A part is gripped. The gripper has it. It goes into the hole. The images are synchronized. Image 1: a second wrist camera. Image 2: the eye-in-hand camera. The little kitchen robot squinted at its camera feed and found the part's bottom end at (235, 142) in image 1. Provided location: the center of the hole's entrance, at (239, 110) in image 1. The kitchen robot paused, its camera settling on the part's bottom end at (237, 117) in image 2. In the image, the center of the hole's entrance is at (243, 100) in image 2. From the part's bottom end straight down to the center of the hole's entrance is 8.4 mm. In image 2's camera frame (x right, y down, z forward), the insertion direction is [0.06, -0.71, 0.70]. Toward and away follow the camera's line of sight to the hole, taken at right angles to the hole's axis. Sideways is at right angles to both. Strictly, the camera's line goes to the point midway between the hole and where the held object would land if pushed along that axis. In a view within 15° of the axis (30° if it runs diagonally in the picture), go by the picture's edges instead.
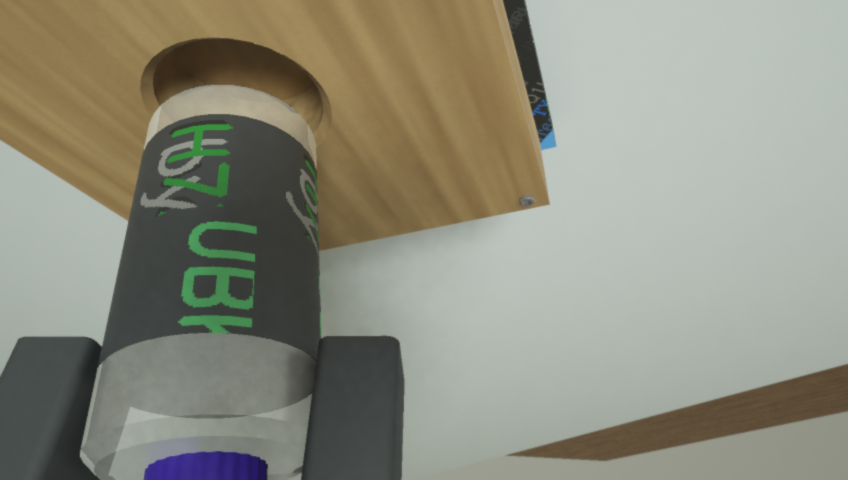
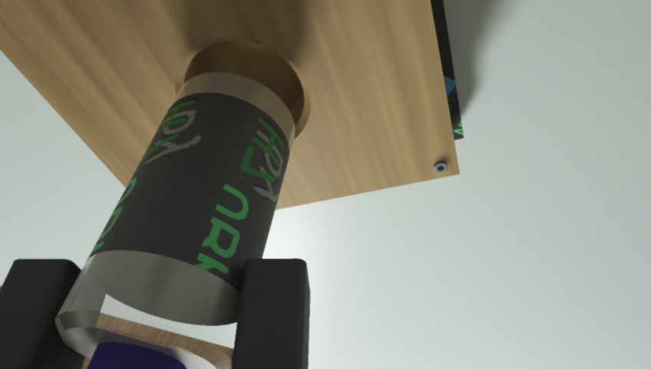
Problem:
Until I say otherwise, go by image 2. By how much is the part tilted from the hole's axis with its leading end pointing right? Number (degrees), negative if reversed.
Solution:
3
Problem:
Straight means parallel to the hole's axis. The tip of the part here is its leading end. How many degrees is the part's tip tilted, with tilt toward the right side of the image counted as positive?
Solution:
3°
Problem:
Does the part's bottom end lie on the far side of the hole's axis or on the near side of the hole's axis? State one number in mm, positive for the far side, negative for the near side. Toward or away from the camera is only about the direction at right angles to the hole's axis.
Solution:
-0.3
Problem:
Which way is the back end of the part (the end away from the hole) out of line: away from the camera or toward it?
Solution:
Away from the camera
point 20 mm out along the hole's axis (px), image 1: (227, 187)
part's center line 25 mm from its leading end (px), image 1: (227, 239)
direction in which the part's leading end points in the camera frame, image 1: [-0.12, -0.81, 0.57]
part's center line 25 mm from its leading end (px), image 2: (209, 187)
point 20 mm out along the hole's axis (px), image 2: (229, 145)
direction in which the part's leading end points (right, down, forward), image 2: [0.15, -0.78, 0.61]
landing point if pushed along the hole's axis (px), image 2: (243, 99)
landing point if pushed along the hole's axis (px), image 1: (240, 111)
